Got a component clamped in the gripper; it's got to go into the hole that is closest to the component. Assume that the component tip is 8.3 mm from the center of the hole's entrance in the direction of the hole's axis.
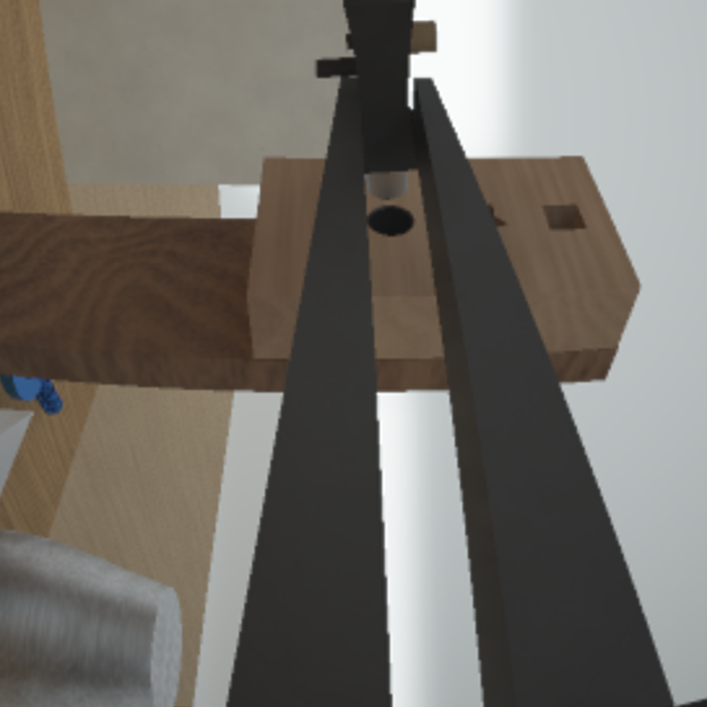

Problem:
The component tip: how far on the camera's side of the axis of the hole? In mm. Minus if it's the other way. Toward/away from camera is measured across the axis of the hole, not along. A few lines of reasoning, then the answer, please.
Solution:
Tip at (387, 183), hole at (390, 220)
Gap along the axis ≈ 8.3 mm
Pushed straight in, it lands at (385, 210)
Its miss has a component of 9.2 px farther from the camera
Scale that way ≈ 2.65 px/mm
Offset = 9.2 / 2.65 = 3.5 mm
Answer: -3.5
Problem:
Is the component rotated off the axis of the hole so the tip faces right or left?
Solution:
Right
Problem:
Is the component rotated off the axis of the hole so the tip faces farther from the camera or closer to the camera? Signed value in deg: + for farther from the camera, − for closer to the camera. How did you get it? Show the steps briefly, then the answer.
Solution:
If it were straight, the component would be seen about 53° from end-on
It's seen about 40° from end-on
Its tail end leans 53 - 40 = 13° closer to the camera, so its tip points farther from the camera
Answer: +13
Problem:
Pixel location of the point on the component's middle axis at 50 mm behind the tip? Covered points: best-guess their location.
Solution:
(378, 13)
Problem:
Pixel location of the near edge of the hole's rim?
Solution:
(389, 234)
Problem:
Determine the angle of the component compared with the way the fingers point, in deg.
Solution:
79 deg
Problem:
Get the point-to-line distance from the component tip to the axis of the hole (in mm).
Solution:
3.7 mm
